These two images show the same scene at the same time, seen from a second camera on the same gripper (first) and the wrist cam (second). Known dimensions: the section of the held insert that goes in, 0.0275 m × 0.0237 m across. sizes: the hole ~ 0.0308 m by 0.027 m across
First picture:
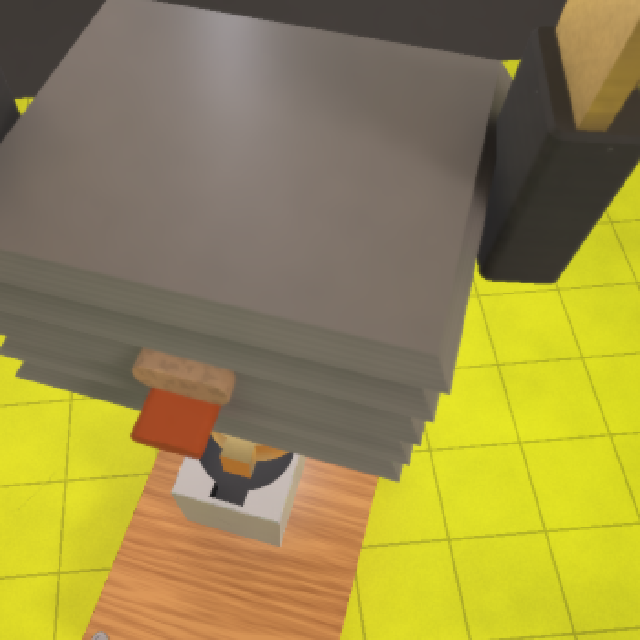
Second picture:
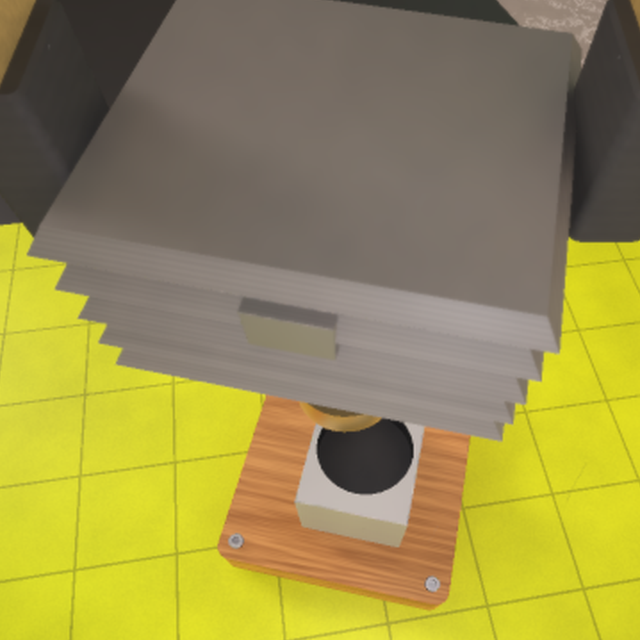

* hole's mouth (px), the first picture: [245, 444]
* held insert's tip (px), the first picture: [258, 415]
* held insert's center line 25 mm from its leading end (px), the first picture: [255, 354]
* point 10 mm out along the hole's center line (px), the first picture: [243, 429]
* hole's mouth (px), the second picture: [365, 447]
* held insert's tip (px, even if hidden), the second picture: [346, 387]
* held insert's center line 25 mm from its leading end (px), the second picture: [344, 327]
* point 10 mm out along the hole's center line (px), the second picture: [366, 433]
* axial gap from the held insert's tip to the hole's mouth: 27.2 mm
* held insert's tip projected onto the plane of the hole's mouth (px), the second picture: [346, 433]
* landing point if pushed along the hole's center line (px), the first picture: [263, 459]
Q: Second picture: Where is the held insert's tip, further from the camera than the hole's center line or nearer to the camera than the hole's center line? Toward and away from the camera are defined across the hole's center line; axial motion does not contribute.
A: further
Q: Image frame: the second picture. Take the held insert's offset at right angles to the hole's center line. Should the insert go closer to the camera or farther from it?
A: Closer
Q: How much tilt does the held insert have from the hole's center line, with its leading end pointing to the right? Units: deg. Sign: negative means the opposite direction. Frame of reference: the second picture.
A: 1
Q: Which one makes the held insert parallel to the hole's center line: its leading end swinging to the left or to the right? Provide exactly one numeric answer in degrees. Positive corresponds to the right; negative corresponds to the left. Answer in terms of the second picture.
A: -1
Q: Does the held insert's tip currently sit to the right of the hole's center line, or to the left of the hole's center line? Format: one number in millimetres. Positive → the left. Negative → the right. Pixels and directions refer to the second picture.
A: 5.3
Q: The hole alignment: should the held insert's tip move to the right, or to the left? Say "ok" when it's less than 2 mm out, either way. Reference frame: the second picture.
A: right
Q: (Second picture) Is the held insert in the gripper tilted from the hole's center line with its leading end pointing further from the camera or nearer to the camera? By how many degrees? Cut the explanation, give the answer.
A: 1 deg further
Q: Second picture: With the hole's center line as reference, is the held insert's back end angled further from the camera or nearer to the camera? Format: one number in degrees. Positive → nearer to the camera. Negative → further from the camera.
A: 1
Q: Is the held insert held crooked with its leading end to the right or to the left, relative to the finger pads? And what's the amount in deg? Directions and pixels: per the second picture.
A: 0 deg
